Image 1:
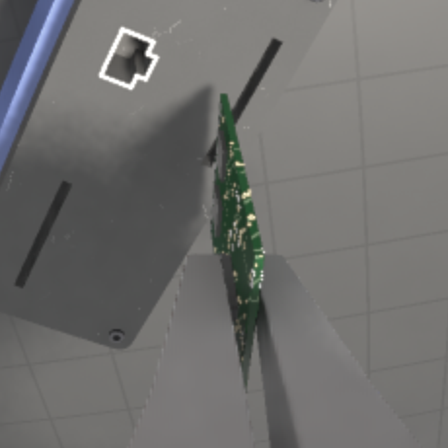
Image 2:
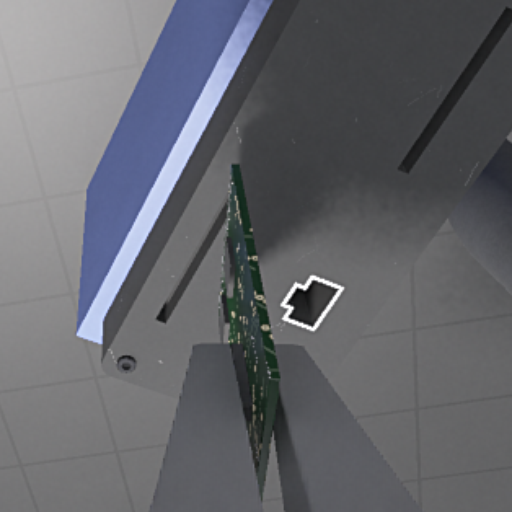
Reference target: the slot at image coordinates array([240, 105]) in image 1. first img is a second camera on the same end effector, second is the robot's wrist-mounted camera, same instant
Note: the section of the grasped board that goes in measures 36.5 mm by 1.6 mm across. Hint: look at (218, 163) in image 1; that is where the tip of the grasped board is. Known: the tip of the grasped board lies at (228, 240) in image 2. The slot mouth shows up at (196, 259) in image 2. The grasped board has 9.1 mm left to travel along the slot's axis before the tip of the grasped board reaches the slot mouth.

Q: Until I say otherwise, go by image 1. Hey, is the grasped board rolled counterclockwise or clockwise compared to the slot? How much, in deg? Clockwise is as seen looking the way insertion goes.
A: 23° counterclockwise
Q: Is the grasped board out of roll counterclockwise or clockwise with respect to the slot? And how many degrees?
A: 23° counterclockwise
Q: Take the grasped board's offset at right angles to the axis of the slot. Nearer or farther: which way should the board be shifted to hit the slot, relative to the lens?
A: Nearer
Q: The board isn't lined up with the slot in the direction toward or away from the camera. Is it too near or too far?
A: Too far
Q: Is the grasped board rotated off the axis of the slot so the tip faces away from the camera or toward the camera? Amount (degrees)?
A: 2° away
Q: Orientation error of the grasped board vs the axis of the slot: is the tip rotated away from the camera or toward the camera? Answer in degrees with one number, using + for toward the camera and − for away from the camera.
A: -2
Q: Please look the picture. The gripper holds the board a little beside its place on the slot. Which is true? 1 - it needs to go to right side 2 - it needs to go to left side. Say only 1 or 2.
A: 1
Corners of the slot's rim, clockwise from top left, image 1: (272, 37), (283, 42), (210, 168), (200, 164)
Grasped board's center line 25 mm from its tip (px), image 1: (228, 222)
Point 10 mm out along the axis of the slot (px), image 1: (245, 125)
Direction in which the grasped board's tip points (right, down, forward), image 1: [0.00, -0.53, 0.85]
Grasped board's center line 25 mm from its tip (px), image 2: (239, 315)
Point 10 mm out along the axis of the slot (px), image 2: (198, 285)
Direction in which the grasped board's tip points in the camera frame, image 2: [0.00, -0.60, 0.80]
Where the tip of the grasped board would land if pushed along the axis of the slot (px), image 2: (224, 217)
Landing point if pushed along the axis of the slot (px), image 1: (215, 143)
